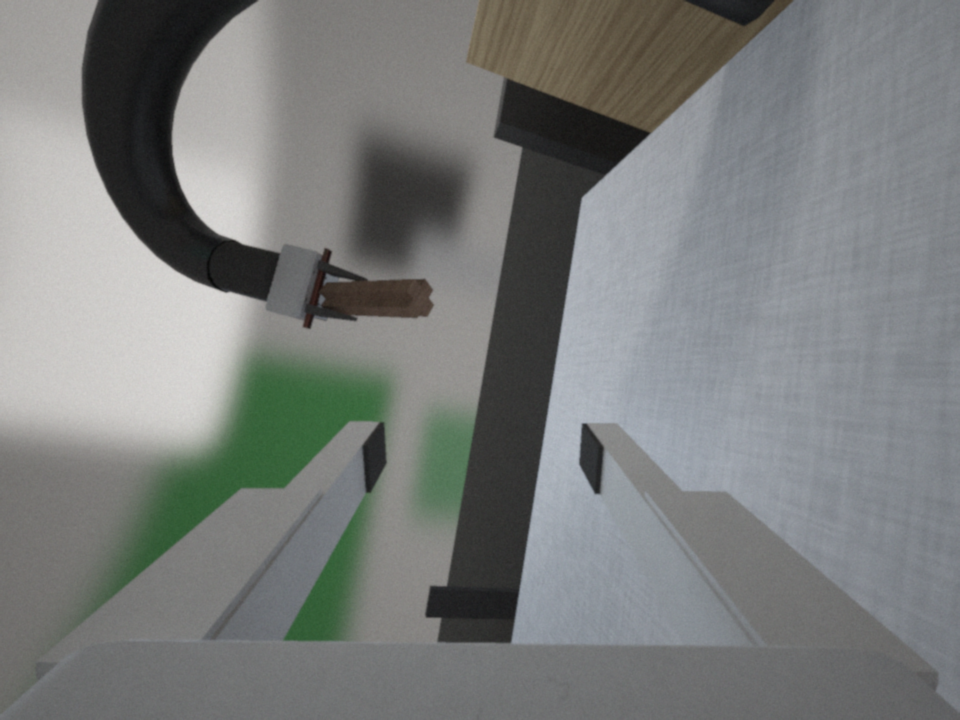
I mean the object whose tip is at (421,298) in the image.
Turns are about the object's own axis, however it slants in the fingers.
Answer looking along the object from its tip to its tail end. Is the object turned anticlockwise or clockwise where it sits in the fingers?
clockwise
